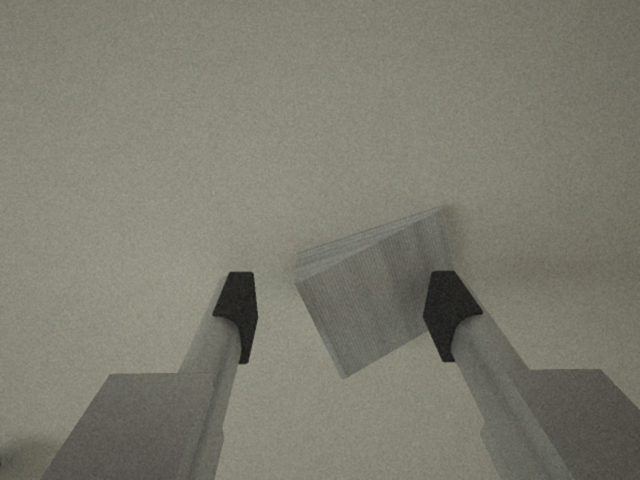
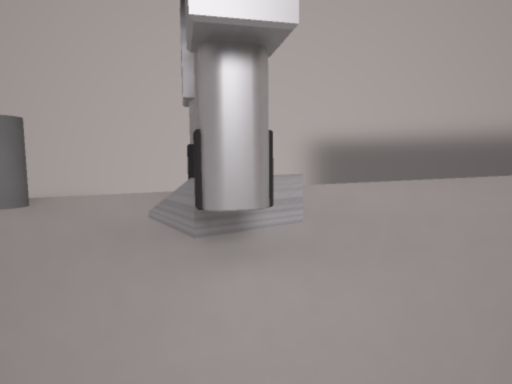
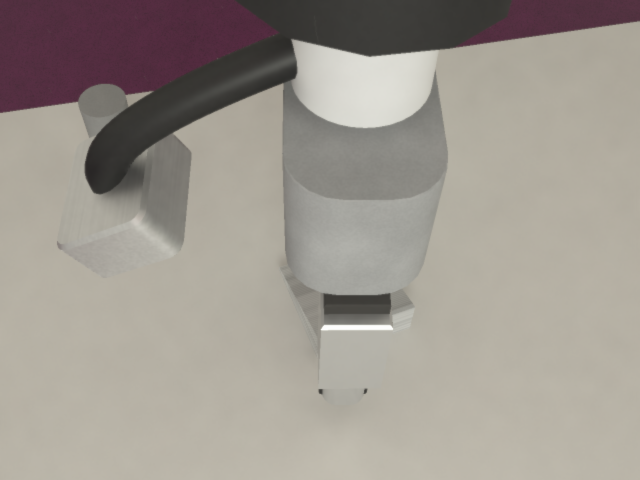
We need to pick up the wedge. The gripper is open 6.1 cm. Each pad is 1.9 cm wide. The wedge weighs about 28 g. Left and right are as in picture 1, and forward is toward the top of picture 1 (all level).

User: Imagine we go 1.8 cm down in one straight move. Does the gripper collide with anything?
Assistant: Yes
